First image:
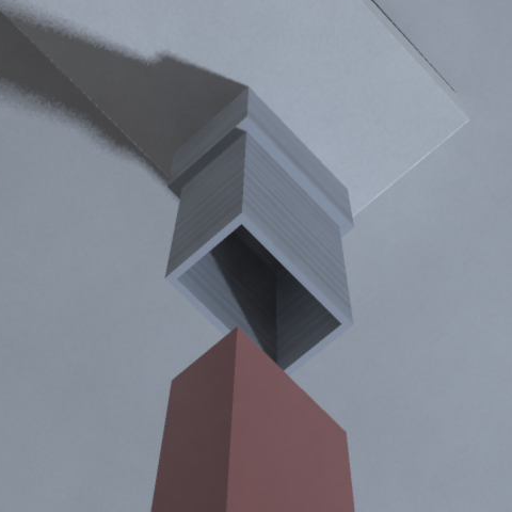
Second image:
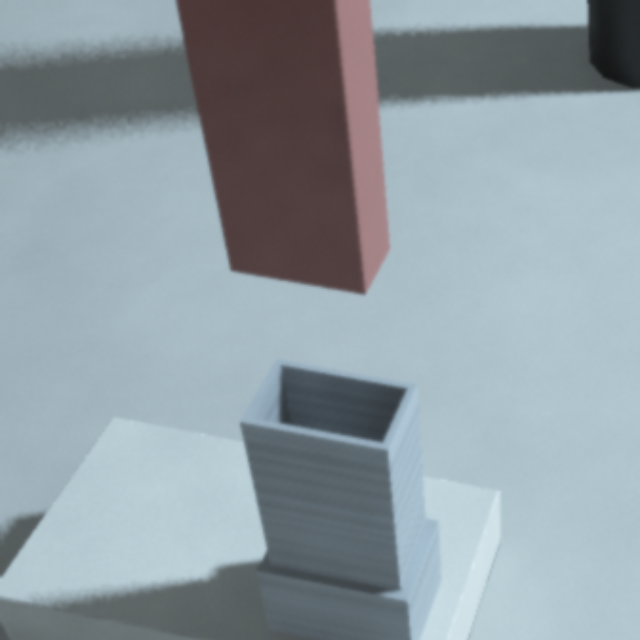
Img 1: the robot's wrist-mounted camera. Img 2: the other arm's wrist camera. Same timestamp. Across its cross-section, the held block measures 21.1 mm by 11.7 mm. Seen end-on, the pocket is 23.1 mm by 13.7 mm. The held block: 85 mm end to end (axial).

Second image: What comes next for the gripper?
It's lined up and straight, so slide it straight in.

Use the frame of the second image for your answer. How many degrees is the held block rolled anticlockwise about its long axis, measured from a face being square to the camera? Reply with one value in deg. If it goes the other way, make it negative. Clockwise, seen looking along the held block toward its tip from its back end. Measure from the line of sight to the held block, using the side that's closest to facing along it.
-25

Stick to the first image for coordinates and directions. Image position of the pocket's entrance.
[259, 301]

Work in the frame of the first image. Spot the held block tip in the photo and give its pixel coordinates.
[259, 402]

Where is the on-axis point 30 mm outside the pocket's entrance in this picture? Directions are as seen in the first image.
[258, 407]

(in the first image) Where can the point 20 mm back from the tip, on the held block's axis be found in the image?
[257, 496]

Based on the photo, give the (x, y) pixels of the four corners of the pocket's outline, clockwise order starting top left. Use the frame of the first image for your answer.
[176, 278], [241, 223], [341, 324], [277, 376]

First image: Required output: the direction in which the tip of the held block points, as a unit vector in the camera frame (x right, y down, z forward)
[0.01, -0.30, 0.95]

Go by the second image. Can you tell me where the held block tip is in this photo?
[312, 264]

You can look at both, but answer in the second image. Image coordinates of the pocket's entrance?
[330, 402]

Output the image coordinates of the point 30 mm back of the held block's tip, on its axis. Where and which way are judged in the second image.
[287, 85]

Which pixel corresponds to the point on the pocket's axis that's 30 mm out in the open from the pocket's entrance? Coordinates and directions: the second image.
[311, 261]

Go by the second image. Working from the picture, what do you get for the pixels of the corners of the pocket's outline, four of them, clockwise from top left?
[280, 364], [407, 388], [382, 443], [250, 417]

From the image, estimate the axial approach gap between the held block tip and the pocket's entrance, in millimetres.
29.1 mm

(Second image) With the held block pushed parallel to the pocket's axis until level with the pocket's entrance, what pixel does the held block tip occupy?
[330, 401]

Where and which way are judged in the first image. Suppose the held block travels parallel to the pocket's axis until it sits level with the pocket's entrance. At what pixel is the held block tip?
[260, 300]
